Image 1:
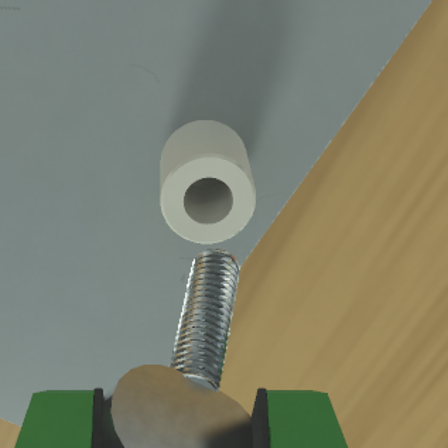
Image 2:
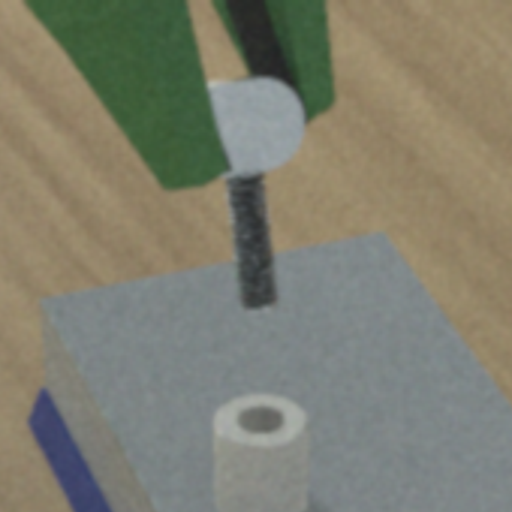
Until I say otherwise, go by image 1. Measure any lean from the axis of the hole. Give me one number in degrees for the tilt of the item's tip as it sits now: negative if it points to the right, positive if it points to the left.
-12°
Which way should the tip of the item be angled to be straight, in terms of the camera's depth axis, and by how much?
Away from the camera, 15°
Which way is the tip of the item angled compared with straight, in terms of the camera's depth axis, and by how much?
Toward the camera, 15°
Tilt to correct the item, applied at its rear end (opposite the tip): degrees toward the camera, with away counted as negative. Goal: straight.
15°
